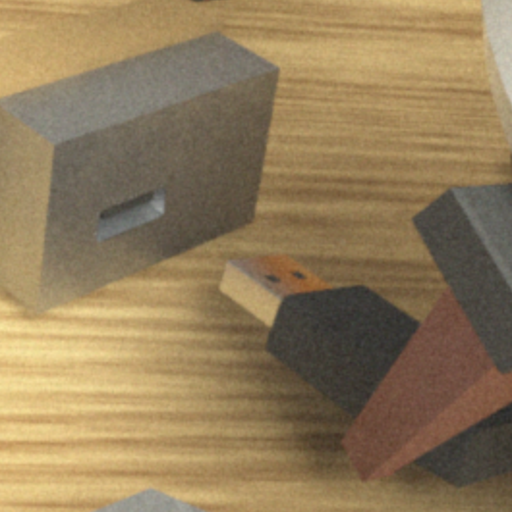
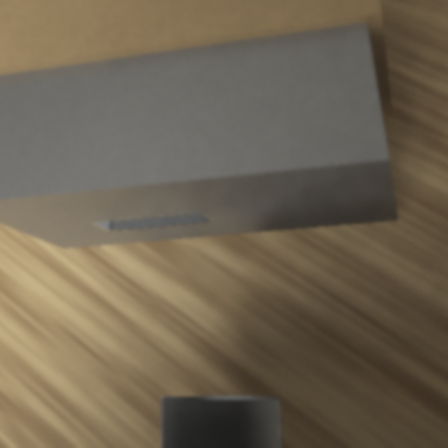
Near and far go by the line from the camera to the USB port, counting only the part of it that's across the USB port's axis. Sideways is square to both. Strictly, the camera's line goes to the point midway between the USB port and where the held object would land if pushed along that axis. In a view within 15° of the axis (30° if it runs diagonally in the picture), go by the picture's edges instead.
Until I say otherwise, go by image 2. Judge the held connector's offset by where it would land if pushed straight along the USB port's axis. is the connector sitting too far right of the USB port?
yes
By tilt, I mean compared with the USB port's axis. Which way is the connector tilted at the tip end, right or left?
Right
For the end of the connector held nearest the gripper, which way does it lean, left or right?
left
